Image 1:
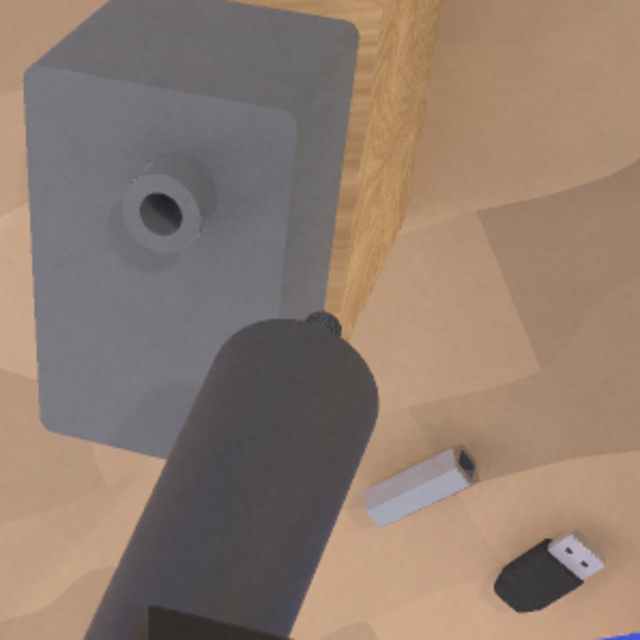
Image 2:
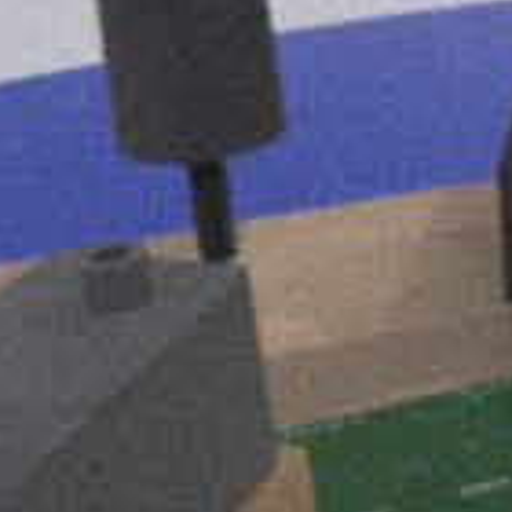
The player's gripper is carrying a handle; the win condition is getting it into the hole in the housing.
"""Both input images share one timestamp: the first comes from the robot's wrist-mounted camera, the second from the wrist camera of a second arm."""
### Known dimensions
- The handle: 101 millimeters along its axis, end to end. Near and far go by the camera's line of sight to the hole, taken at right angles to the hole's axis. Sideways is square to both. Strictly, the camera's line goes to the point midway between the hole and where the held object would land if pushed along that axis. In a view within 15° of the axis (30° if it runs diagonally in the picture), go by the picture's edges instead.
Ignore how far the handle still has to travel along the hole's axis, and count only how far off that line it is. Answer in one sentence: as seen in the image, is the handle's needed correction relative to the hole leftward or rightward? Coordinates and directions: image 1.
Its needed correction is leftward.
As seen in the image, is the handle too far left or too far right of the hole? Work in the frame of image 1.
Too far right
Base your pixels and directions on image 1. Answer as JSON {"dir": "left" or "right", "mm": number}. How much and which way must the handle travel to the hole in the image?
{"dir": "left", "mm": 29.1}
